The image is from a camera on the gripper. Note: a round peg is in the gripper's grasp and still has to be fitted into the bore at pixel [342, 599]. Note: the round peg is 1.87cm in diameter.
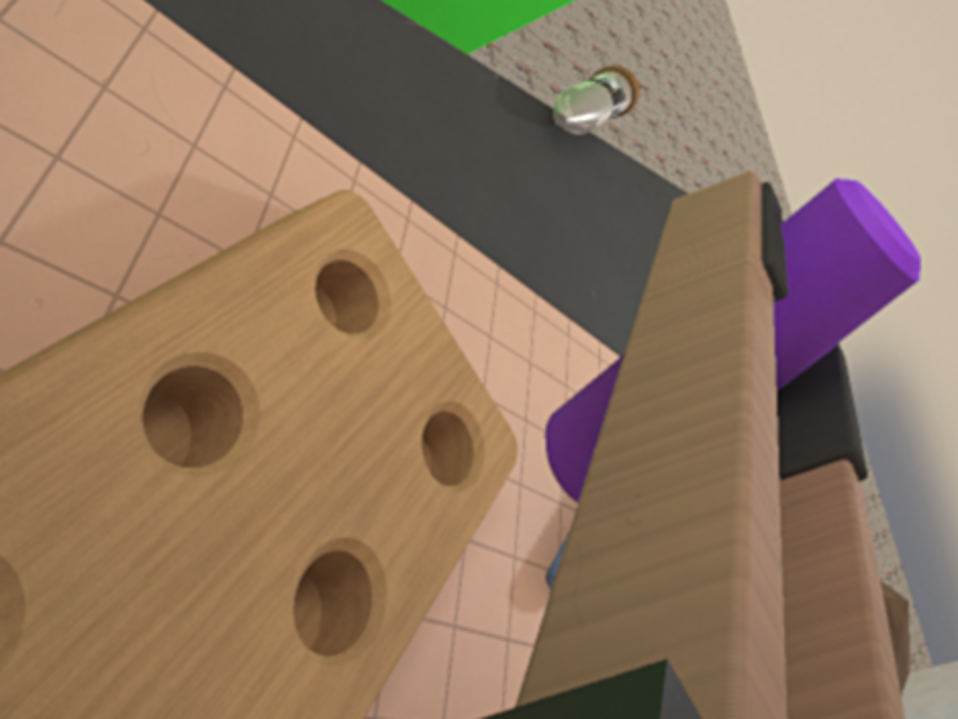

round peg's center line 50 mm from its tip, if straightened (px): (876, 364)
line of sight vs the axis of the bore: 43.5°
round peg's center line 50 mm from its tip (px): (822, 272)
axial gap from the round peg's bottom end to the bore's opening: 72.1 mm
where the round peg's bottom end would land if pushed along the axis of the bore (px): (240, 581)
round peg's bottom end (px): (581, 465)
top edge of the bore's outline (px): (336, 549)

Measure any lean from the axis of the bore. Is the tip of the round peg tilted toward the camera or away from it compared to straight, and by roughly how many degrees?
Away from the camera, 4.6°

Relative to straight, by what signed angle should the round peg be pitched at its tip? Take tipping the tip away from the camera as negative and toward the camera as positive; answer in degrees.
+4.6°

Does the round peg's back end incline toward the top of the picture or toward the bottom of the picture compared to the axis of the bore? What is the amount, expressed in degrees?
up, 16.8°

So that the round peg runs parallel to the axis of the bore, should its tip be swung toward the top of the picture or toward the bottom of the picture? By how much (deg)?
up, 16.8°

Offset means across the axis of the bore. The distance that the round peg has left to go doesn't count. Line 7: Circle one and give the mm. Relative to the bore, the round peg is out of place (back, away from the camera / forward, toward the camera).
Forward, toward the camera, 21.0 mm
